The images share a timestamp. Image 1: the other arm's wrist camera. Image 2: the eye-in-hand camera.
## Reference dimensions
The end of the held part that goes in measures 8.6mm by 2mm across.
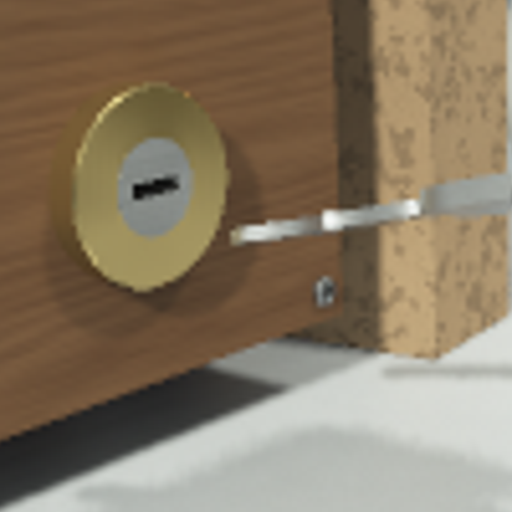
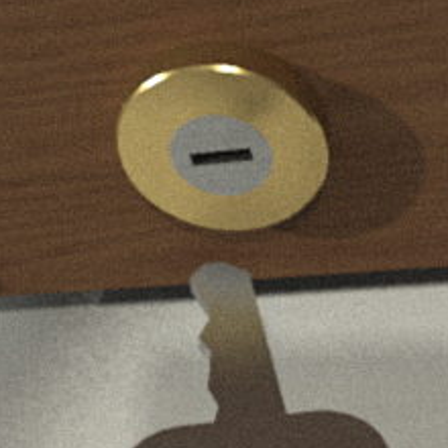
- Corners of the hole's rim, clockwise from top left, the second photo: x=188, y=153, x=250, y=147, x=253, y=160, x=193, y=165
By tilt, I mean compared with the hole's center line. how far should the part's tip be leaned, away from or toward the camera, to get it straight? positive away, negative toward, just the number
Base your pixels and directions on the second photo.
-18°
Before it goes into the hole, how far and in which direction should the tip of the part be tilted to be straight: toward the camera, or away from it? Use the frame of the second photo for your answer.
18° toward the camera
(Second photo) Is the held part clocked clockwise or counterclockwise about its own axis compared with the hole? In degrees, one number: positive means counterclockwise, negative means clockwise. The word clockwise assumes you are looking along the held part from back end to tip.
-12
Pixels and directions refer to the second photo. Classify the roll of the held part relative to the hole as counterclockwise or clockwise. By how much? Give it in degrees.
Clockwise, 12°
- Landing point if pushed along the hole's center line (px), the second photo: x=228, y=184
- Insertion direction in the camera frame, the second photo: [0.08, -0.78, 0.62]
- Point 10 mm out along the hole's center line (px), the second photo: x=211, y=206
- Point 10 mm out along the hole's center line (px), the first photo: x=202, y=195
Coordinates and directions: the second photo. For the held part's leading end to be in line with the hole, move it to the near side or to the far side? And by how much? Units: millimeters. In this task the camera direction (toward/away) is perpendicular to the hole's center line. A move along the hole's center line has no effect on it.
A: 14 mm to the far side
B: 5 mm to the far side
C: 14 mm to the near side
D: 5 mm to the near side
D
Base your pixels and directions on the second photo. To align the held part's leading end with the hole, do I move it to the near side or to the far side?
Near side
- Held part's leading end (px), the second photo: x=213, y=269
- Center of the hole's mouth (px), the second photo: x=221, y=156
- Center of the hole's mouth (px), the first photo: x=155, y=187
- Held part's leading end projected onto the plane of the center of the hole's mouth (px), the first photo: x=156, y=222
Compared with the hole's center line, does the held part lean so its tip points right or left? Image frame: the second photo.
Left
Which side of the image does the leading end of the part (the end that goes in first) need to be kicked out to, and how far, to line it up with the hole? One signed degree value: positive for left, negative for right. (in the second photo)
-12°
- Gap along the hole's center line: 17 mm
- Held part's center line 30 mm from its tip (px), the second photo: x=245, y=417
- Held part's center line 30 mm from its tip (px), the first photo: x=432, y=206
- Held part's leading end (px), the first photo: x=236, y=237
